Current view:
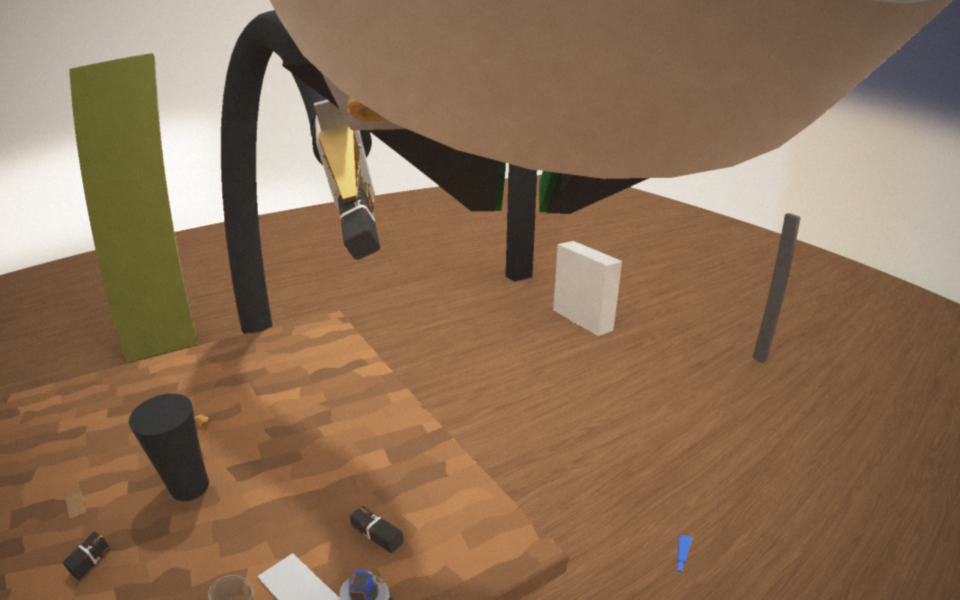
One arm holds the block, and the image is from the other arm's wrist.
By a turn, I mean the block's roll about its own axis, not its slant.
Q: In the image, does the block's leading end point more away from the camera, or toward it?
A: toward

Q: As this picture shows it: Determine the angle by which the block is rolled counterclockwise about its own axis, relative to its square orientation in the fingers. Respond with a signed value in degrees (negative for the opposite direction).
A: 14
